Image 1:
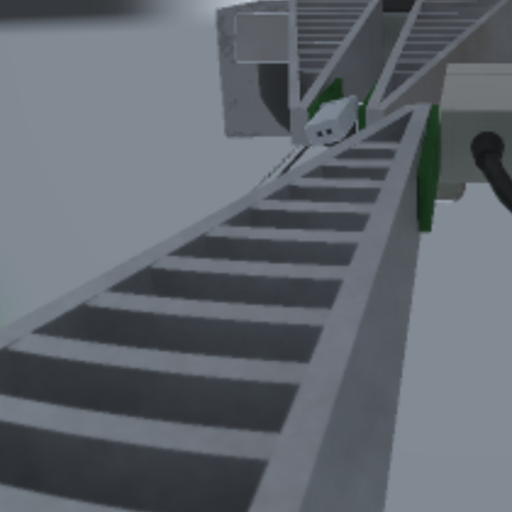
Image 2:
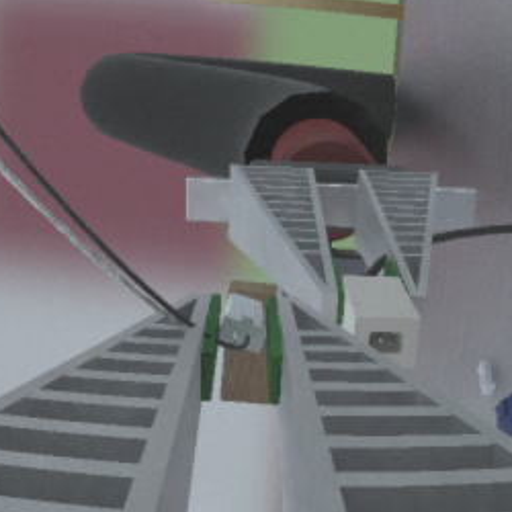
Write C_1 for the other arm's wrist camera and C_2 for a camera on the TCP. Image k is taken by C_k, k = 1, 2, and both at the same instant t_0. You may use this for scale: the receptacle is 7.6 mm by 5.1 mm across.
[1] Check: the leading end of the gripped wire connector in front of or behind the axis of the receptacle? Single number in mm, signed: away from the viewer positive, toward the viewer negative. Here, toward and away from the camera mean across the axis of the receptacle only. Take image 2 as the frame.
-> -15.3
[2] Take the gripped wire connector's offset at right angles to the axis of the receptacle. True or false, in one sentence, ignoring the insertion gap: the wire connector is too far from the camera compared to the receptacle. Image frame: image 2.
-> False, it is not too far from the camera.
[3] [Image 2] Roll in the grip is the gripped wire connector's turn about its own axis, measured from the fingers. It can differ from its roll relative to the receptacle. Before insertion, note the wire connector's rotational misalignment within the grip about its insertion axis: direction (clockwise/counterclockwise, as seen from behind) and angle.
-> Clockwise, 16°
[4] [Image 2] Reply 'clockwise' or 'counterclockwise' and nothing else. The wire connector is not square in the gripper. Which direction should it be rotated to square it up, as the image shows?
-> counterclockwise
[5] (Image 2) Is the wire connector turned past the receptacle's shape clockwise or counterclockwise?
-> clockwise
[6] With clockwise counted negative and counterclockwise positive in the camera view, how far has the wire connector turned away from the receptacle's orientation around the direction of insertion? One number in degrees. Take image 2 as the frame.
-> -17°
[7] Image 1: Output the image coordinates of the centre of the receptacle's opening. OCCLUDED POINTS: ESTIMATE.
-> (487, 95)
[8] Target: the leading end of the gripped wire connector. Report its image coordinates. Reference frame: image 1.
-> (324, 132)
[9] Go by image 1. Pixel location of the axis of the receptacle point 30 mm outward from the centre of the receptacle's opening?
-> (487, 56)
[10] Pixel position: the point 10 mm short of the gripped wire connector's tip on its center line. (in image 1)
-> (333, 120)
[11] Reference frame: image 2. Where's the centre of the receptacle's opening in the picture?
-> (385, 342)
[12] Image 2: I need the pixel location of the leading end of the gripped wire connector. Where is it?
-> (243, 306)
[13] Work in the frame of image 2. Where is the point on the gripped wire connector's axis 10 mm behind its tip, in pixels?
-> (243, 321)
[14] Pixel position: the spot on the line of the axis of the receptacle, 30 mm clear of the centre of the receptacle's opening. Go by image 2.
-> (409, 407)
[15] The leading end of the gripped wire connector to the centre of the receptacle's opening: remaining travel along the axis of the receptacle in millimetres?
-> 3.4 mm
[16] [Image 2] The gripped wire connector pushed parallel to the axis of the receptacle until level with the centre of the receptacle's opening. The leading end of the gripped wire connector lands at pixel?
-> (244, 300)
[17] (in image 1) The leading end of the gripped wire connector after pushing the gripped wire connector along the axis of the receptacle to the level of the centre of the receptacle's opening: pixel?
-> (320, 138)
